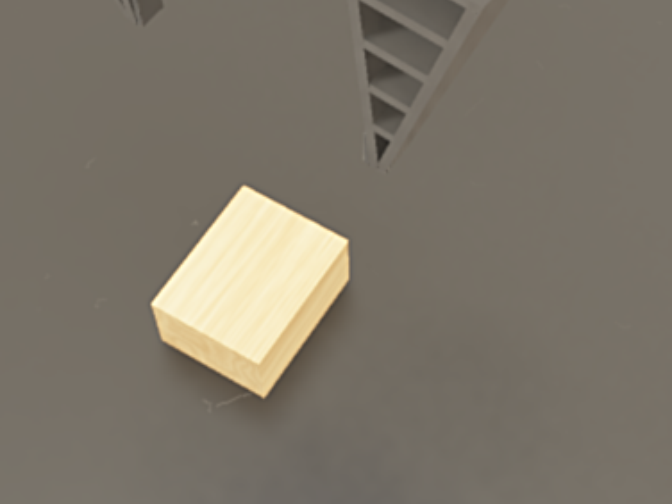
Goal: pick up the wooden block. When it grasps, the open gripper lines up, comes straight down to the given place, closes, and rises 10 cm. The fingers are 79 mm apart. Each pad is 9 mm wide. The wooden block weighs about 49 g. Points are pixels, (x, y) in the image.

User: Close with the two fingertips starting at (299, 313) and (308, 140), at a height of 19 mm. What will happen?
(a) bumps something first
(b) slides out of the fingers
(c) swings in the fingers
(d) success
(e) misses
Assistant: a
